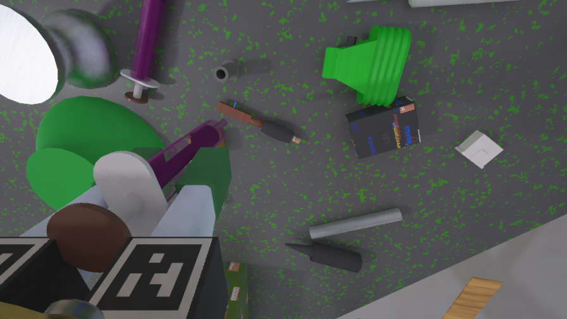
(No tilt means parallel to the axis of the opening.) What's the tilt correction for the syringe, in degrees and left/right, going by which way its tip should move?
2.7° right

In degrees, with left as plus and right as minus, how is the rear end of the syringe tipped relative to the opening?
-2.7°

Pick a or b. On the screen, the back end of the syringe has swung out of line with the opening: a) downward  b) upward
b

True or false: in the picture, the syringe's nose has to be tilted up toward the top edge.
True

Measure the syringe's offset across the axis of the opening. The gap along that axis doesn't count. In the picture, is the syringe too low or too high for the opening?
It's too low in the picture.

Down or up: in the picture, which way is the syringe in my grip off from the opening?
down

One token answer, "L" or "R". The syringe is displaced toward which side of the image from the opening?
R

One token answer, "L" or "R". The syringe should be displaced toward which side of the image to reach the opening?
L
